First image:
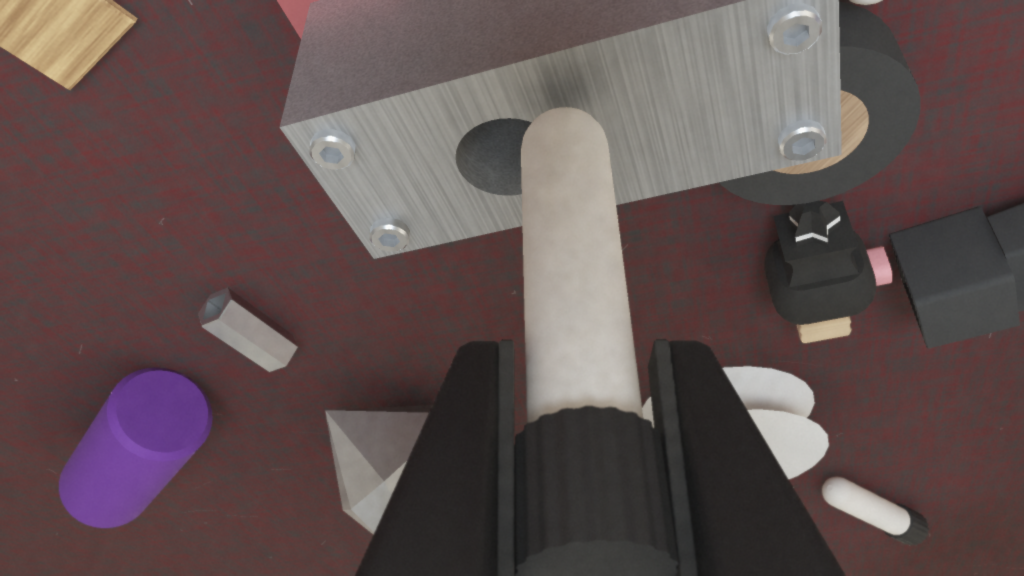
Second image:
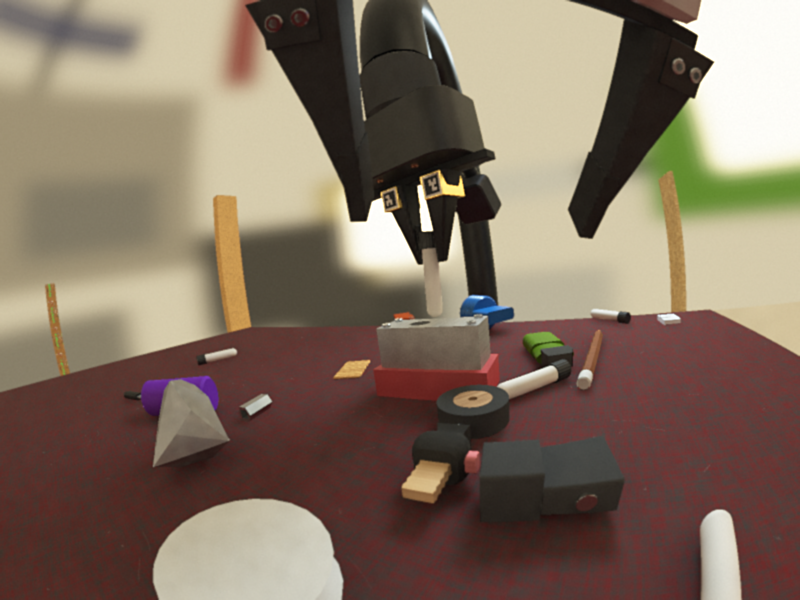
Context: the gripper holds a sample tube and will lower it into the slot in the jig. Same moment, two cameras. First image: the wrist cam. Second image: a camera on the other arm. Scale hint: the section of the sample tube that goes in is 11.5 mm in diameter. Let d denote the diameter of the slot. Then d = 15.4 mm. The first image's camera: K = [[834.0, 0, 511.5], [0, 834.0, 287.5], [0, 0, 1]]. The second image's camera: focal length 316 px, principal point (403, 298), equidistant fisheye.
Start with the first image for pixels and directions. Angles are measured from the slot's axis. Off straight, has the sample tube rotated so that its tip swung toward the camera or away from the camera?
Away from the camera

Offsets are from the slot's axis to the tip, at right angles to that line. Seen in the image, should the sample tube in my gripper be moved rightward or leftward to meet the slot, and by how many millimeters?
Leftward, 8 mm

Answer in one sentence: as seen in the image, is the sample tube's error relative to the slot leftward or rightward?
Its error is rightward.

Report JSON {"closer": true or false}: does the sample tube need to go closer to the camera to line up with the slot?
{"closer": false}

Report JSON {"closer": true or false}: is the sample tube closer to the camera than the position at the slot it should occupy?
{"closer": true}

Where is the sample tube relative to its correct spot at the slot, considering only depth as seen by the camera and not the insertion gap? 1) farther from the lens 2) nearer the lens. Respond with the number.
2
